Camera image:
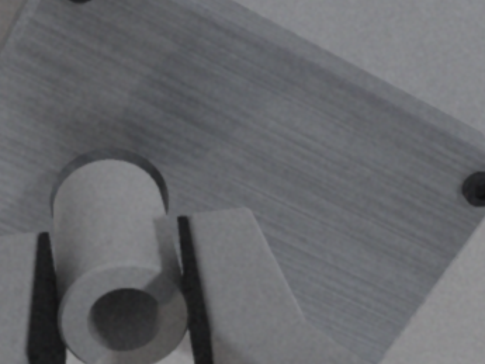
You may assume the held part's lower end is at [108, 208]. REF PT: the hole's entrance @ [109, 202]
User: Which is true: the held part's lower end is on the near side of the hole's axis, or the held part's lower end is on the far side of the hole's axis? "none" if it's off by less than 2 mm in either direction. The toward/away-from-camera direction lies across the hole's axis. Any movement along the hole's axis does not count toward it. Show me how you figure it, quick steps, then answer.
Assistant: Tip at [108, 208], hole at [109, 202]
Gap along the axis ≈ 10.9 mm
Pushed straight in, it lands at [107, 177]
Its miss has a component of 24.9 px to the near side
Scale that way ≈ 5.57 px/mm
Offset = 24.9 / 5.57 = 4.5 mm
Answer: Near side

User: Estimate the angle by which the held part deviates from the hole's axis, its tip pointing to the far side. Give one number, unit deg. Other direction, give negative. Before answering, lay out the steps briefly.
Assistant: Tip at [108, 208]
20 mm back along its center line: [119, 284]
If it were straight, that would be at [110, 279]
The difference has a component of 4.9 px to the far side
At about 6.71 px/mm, that's 4.9 / 6.71 = 0.7 mm
Its back end leans asin(0.7 / 20) = 2° that way, so its tip points to the near side
Answer: -2

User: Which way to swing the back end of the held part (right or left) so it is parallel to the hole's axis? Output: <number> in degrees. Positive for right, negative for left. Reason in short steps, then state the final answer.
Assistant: Tip at [108, 208]
20 mm back along its center line: [119, 284]
If it were straight, that would be at [110, 279]
The difference has a component of 8.9 px right
At about 7.71 px/mm, that's 8.9 / 7.71 = 1.2 mm
Its back end leans asin(1.2 / 20) = 3° that way, so its tip points left
Answer: -3
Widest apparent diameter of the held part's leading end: 109 px
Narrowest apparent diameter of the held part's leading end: 95 px
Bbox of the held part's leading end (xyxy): [53, 159, 161, 255]
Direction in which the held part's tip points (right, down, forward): [-0.10, -0.37, 0.92]
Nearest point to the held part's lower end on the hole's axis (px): [110, 235]
